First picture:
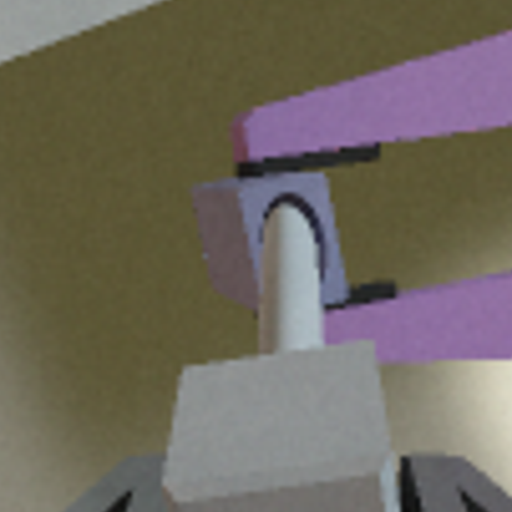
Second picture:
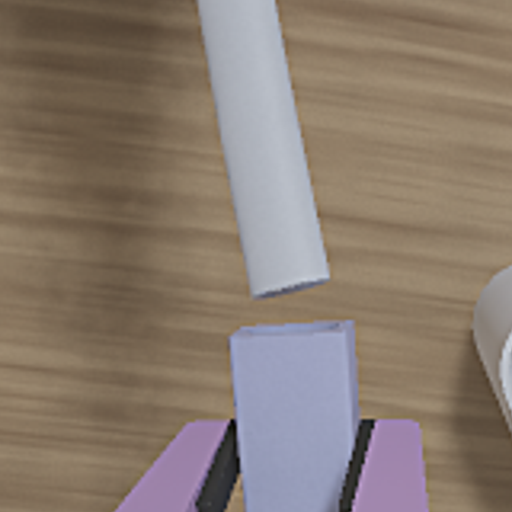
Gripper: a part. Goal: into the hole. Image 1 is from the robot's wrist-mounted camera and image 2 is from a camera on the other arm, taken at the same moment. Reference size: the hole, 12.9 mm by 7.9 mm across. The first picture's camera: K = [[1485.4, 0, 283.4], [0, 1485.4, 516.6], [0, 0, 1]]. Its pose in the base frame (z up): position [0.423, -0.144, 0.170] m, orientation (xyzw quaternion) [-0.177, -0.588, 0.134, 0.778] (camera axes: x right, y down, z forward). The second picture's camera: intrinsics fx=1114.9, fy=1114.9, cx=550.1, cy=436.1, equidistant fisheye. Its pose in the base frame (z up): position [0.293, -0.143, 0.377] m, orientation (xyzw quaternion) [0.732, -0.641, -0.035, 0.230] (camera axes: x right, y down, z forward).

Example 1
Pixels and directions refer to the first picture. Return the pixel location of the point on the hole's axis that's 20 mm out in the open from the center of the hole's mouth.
(331, 253)

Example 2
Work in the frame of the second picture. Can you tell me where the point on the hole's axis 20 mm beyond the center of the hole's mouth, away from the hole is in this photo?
(284, 181)

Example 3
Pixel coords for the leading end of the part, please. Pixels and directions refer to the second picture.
(291, 289)

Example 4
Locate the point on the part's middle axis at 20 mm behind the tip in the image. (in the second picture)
(263, 152)

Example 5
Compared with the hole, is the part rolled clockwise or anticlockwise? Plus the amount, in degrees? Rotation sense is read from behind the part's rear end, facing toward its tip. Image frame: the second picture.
2° clockwise

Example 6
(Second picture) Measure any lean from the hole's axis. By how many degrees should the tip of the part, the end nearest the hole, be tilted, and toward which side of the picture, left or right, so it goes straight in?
8° to the left

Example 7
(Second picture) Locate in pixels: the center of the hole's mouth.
(292, 328)

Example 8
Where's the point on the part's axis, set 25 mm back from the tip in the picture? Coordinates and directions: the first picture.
(290, 318)

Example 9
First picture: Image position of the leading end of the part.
(290, 251)

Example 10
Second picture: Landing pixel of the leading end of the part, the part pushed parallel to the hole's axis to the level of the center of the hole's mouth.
(293, 327)

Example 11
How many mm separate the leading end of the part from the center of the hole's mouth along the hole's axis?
5.2 mm

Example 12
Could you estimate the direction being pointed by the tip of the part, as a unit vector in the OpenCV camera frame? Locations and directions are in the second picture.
[0.23, 0.97, 0.02]

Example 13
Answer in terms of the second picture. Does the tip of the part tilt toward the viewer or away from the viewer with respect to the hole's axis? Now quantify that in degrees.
15° toward

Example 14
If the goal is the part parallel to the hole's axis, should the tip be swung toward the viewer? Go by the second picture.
No

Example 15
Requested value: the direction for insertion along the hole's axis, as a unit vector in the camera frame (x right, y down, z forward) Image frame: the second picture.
[0.03, 0.97, 0.24]

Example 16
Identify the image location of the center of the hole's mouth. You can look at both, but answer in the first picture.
(294, 245)

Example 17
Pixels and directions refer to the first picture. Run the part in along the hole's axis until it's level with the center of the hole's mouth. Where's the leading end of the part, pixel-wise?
(281, 249)
